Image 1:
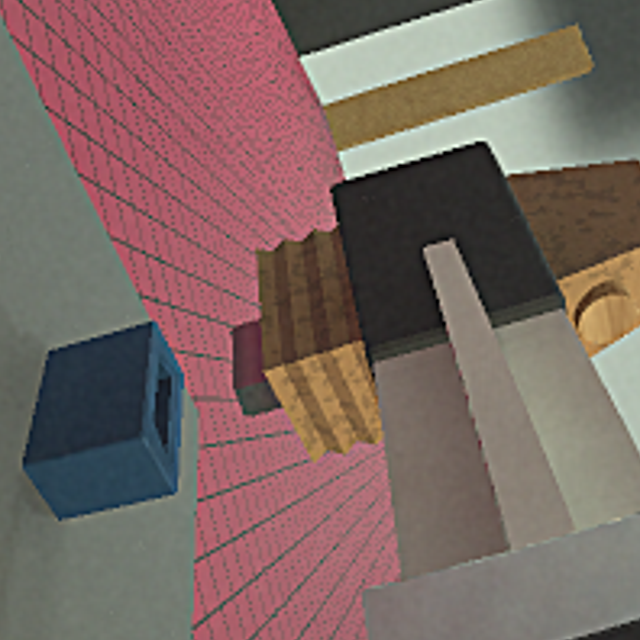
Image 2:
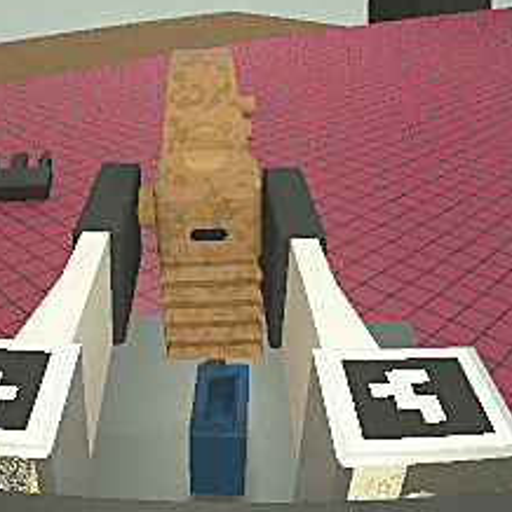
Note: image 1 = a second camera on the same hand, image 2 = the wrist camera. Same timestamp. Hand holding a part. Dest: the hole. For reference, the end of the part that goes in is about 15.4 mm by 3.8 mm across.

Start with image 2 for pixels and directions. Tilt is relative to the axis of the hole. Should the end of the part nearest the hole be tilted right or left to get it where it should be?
left

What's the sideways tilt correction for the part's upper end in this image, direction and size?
Right, 2°

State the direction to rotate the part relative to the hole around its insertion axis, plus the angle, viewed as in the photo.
clockwise, 4°

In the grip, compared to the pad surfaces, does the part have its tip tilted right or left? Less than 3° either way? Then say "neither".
right

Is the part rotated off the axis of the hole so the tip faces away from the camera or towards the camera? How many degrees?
away, 1°

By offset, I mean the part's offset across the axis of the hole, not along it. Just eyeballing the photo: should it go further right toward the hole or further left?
It should go further right.

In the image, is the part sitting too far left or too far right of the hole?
Left
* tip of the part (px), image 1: (237, 367)
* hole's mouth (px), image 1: (166, 402)
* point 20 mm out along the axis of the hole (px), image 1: (310, 362)
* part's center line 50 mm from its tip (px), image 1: (605, 245)
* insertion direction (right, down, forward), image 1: [-0.94, 0.30, 0.17]
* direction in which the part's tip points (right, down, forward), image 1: [-0.92, 0.33, 0.20]
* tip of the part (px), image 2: (215, 350)
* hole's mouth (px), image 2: (221, 396)
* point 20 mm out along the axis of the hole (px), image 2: (221, 314)
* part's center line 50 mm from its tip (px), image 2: (203, 105)
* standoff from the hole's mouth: 10.5 mm
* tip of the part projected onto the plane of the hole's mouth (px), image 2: (215, 391)
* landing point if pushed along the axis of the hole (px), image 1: (163, 388)
